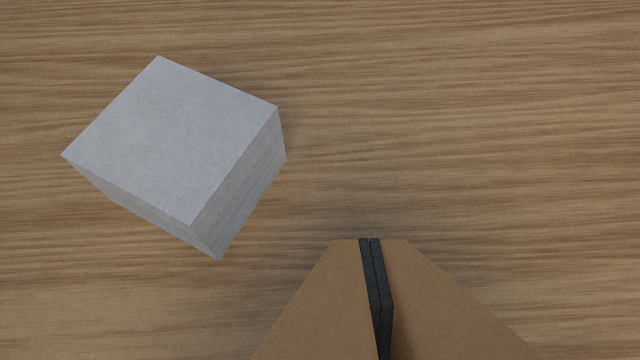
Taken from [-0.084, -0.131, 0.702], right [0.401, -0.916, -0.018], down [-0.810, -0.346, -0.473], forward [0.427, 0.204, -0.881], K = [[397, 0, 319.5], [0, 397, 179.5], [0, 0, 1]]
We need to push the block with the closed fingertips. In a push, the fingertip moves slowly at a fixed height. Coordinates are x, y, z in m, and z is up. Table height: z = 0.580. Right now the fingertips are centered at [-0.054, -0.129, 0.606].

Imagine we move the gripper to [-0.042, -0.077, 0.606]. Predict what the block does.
It slides along with almost no turn.

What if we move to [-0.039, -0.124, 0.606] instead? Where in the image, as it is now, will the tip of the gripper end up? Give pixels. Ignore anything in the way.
[368, 207]
